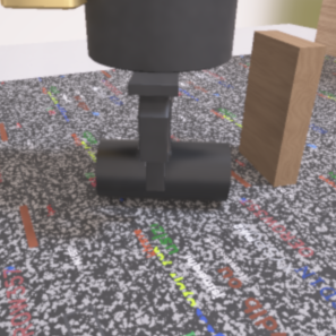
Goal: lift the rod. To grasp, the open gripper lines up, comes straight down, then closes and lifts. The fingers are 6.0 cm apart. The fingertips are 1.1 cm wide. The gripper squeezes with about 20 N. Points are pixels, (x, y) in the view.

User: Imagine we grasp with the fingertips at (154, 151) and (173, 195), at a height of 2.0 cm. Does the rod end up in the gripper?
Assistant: Yes.
